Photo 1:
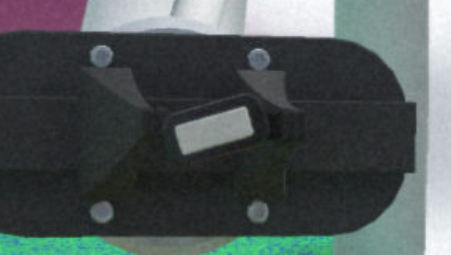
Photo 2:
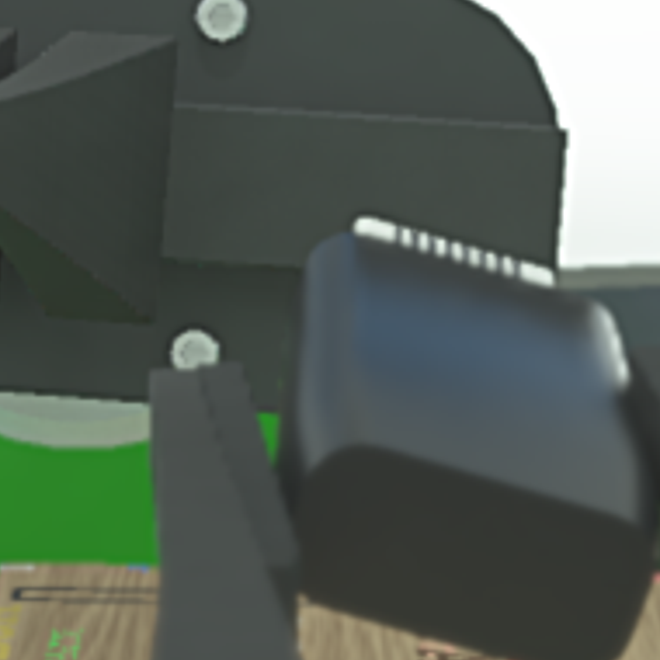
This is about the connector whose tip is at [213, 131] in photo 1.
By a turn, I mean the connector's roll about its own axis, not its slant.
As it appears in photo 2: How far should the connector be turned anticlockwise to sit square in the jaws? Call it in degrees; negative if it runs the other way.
17
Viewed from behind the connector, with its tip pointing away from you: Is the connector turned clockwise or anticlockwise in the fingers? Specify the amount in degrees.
Clockwise, 17°
